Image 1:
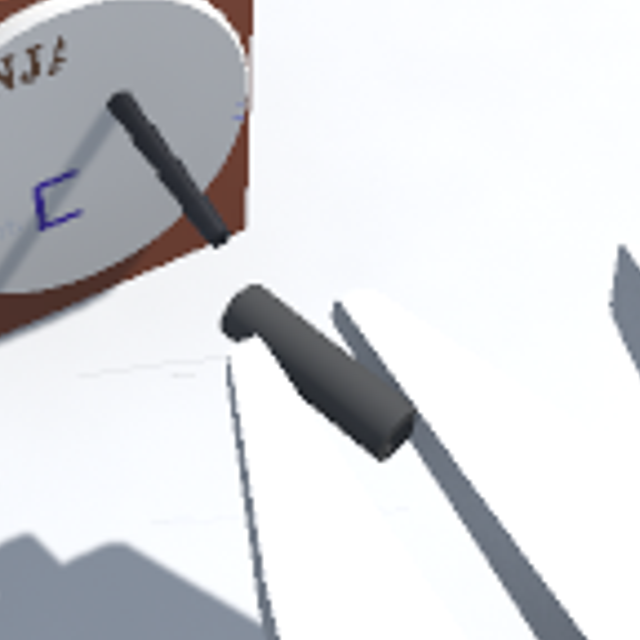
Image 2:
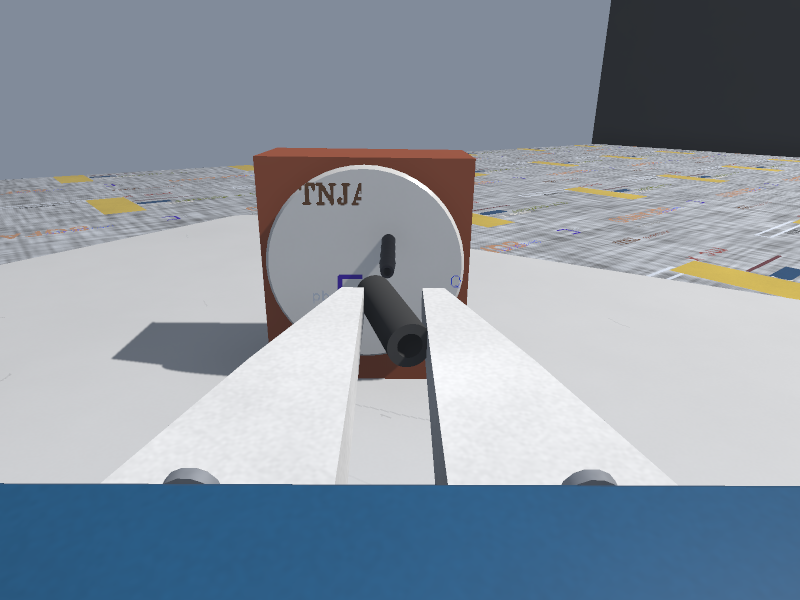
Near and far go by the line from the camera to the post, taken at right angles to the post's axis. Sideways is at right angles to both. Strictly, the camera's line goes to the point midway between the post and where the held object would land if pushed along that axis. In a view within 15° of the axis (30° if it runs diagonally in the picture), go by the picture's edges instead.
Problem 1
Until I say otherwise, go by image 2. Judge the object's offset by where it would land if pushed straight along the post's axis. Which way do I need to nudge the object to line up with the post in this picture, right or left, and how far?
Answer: Right, 2.6 mm
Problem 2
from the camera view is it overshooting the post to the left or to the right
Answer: to the left
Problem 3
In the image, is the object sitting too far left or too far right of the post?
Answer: Left
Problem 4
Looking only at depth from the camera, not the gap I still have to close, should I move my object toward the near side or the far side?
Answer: Toward the near side.
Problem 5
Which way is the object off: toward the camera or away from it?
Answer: Away from the camera, 1.7 mm.
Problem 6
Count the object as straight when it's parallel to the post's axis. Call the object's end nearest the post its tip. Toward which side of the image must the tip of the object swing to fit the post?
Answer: Right
